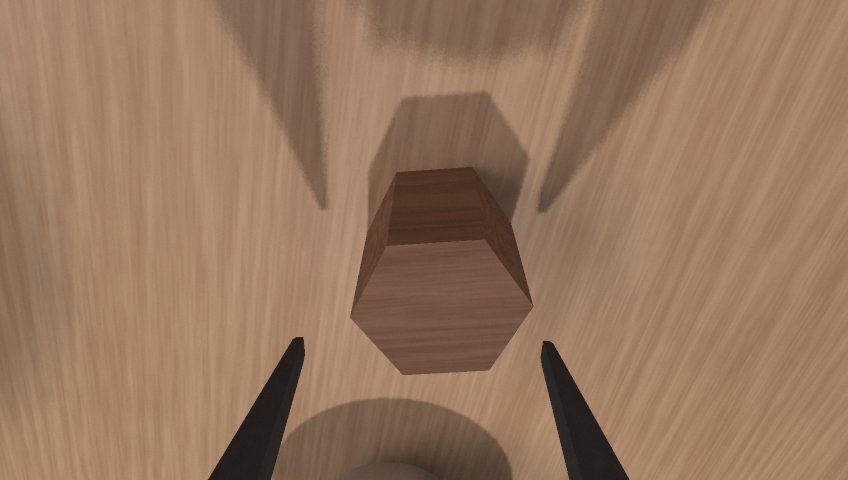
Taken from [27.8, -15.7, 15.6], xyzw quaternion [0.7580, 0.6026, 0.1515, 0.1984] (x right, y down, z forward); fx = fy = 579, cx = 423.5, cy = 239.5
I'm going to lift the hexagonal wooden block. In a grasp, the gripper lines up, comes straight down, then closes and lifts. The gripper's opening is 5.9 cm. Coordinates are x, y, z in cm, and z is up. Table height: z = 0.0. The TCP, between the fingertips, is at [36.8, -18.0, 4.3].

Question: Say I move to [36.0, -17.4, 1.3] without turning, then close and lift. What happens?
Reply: It's held firmly, and lifts cleanly.
